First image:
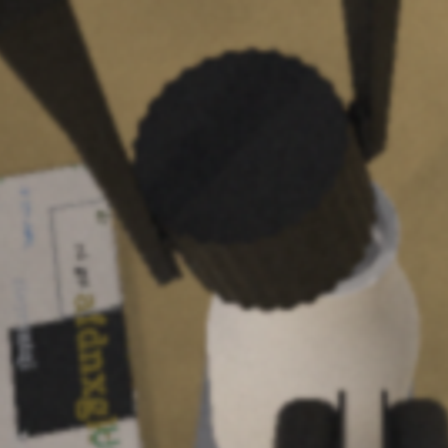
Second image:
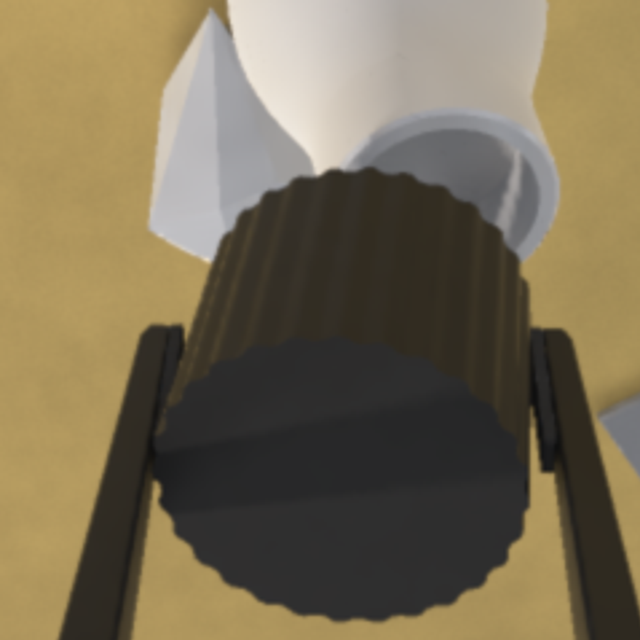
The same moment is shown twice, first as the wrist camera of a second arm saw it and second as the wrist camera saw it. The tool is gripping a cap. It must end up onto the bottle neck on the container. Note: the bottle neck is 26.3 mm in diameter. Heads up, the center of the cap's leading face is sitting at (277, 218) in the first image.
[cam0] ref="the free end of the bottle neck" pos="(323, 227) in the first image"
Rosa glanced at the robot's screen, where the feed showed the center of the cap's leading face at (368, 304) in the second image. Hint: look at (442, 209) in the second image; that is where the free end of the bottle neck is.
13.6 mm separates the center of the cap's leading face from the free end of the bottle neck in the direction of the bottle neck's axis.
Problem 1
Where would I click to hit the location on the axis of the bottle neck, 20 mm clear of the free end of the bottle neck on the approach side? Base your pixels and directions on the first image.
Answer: (329, 168)
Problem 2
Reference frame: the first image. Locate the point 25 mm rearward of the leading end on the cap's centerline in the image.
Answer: (239, 145)
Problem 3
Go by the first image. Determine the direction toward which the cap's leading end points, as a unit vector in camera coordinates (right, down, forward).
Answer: [0.17, 0.45, 0.88]
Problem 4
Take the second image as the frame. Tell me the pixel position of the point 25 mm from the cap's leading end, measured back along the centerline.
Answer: (339, 483)
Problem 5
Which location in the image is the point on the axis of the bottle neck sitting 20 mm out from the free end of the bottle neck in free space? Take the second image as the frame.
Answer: (477, 338)
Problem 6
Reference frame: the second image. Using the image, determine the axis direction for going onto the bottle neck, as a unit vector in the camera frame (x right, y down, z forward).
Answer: [-0.12, -0.55, 0.83]
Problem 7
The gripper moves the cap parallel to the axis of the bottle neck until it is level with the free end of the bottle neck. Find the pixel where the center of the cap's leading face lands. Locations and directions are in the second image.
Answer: (352, 219)
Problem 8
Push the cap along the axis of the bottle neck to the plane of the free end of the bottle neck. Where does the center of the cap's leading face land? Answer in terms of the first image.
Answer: (276, 256)
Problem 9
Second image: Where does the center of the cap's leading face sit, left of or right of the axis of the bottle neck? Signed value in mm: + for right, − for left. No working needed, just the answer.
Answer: -9.8
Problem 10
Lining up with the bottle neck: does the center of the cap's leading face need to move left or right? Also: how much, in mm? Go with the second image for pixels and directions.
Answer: Right, 9.8 mm
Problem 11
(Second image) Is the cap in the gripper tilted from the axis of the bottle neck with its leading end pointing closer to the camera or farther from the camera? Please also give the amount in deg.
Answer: Farther, 7°
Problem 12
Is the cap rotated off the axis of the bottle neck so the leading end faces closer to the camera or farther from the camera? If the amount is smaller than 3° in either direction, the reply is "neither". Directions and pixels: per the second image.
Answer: Farther
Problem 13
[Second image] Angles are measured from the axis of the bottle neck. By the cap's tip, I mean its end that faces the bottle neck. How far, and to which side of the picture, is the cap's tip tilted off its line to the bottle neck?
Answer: 12° to the right
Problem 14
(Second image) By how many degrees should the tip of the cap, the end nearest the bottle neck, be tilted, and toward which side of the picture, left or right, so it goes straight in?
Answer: 12° to the left
